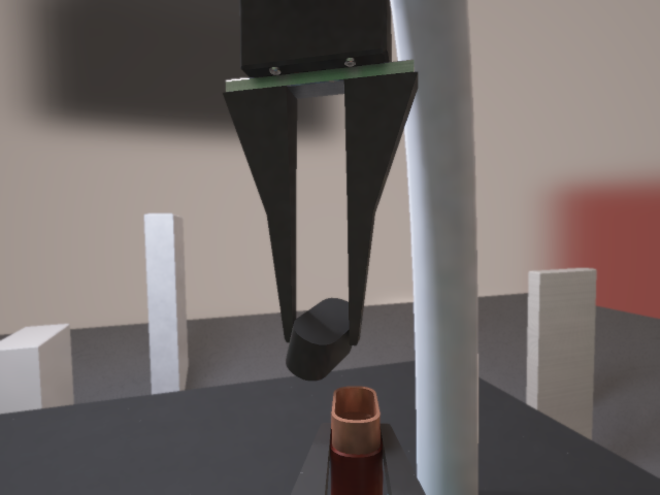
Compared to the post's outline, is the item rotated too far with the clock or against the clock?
with
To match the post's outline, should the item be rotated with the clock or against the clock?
against
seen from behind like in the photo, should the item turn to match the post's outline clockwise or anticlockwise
anticlockwise
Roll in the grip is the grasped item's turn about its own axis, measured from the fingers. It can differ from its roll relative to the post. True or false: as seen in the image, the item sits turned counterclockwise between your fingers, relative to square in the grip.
False
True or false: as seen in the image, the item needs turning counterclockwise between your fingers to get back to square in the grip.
True
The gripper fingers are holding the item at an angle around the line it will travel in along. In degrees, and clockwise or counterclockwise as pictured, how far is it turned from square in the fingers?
20.8 degrees, clockwise
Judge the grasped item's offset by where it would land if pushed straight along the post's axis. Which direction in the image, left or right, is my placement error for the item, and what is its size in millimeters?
Left, 15.3 mm
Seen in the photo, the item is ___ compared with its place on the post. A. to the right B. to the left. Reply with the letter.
B
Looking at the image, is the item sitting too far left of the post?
Yes
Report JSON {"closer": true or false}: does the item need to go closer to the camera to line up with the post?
{"closer": true}
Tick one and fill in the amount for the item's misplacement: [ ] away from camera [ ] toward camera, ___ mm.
Away from camera, 37.8 mm
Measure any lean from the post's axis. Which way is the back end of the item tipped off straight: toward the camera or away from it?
The back end is tipped toward the camera.
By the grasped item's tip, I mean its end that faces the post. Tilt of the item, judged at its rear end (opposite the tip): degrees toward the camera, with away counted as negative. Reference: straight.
26.6°
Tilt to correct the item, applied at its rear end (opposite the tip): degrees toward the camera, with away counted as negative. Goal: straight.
-26.6°
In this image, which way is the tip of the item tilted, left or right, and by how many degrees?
Left, 13.3 degrees
